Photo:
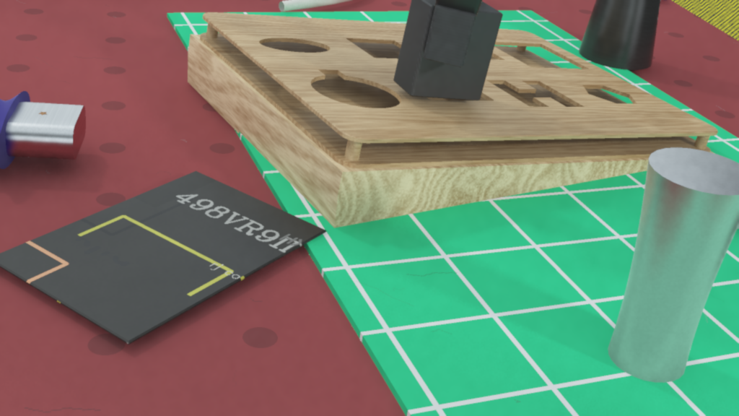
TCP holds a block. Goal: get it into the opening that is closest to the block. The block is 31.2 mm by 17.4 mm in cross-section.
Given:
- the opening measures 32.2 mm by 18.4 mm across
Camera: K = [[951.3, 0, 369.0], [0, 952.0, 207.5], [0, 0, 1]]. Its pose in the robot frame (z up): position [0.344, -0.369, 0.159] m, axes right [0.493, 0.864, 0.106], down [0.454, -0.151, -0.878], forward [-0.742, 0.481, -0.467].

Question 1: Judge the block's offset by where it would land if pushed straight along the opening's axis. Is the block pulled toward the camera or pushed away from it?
pulled

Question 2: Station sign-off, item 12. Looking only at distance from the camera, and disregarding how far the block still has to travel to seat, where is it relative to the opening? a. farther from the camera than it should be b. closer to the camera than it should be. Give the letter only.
b

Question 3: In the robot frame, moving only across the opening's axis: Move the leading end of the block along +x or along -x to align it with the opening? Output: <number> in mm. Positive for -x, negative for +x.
6

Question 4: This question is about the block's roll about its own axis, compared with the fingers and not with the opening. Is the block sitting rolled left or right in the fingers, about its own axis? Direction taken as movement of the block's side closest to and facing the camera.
Right

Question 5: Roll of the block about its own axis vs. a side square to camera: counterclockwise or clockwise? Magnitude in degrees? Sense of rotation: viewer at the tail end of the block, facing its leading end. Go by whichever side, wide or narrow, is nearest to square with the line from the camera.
Counterclockwise, 31 deg

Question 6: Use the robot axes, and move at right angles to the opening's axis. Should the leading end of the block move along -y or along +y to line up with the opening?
+y

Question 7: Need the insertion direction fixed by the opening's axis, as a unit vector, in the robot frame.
[0.00, -0.11, -0.99]

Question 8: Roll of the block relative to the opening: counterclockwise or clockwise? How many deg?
Clockwise, 7 deg

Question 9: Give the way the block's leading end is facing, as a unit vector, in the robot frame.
[0.00, -0.11, -0.99]

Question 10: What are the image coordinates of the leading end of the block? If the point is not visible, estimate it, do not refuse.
(436, 90)

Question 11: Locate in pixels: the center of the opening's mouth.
(451, 92)

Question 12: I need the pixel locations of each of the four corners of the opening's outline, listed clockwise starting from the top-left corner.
(406, 83), (469, 84), (495, 100), (430, 100)

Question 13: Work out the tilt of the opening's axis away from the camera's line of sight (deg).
74 deg

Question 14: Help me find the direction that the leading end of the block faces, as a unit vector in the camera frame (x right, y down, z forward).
[-0.20, 0.89, 0.41]

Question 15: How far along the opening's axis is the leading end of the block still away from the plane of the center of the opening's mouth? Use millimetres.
3 mm

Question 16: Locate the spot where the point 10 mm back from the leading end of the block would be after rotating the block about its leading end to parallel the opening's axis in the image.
(442, 66)

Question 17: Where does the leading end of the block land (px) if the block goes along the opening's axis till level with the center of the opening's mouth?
(434, 97)
